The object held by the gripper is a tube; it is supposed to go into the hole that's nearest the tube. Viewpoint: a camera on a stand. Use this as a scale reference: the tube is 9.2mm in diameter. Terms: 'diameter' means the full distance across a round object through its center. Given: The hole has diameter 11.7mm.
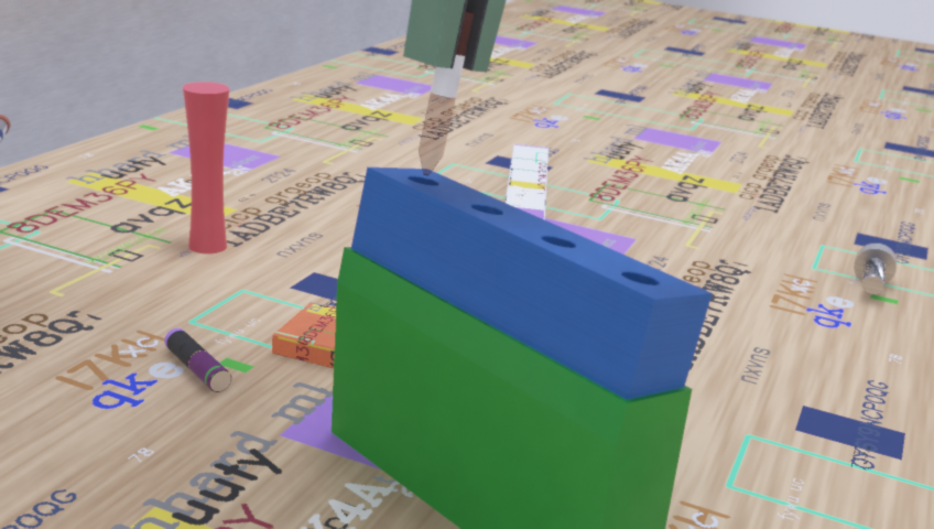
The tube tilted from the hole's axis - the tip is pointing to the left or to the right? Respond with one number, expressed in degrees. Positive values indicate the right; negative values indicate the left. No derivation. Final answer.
0
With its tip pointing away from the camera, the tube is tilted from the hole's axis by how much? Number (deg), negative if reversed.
0
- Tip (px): (426, 174)
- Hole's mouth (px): (423, 180)
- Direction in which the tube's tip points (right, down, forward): [-0.22, 0.94, 0.27]
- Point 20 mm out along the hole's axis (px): (435, 127)
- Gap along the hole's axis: 2 mm
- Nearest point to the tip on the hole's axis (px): (424, 174)
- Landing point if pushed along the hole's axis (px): (424, 181)
